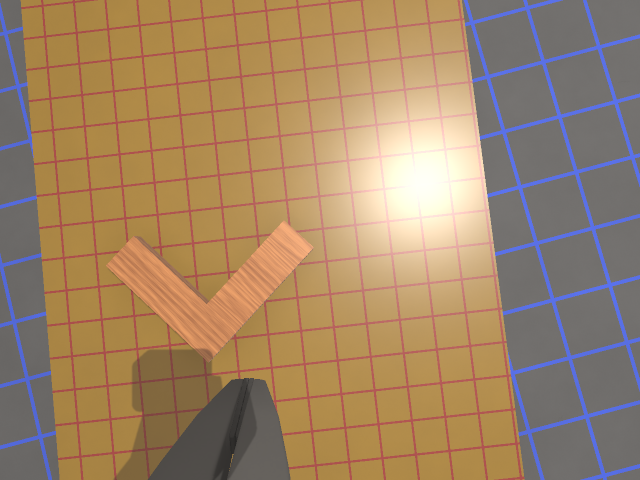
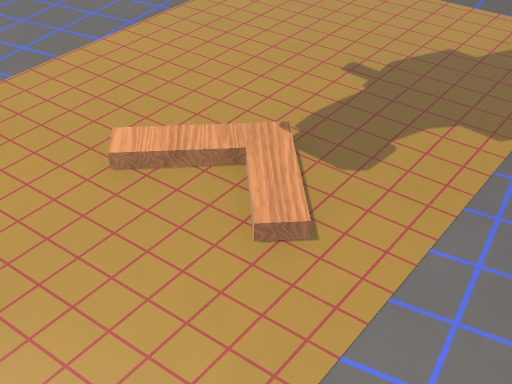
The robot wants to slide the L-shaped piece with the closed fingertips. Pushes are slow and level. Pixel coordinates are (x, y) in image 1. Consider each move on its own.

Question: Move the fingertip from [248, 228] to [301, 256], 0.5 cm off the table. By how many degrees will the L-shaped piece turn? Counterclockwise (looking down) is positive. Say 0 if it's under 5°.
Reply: -23

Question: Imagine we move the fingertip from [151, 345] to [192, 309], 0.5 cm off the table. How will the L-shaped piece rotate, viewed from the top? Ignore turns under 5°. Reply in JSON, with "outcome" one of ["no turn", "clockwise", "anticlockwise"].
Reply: {"outcome": "no turn"}

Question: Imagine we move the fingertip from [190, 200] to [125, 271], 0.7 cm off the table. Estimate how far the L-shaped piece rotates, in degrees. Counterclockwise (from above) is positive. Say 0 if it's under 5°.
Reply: 22

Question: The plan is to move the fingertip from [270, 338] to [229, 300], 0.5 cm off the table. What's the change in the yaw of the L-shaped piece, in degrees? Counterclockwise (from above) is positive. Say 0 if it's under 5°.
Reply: 0

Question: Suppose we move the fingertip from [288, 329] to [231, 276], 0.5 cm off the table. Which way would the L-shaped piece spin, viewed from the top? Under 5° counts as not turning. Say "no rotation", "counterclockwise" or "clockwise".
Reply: counterclockwise

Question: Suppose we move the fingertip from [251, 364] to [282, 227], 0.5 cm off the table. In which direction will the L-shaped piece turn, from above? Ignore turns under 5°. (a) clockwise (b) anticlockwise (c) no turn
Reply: b

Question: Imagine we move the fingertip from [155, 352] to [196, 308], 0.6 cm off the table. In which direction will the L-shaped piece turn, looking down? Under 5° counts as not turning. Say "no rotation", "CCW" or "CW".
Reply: no rotation

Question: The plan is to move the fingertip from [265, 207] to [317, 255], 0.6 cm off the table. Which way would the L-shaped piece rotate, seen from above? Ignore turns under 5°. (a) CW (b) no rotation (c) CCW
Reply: a

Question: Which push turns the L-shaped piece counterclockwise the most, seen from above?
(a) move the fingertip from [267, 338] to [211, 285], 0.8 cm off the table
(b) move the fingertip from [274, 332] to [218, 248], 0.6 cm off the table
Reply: (b)
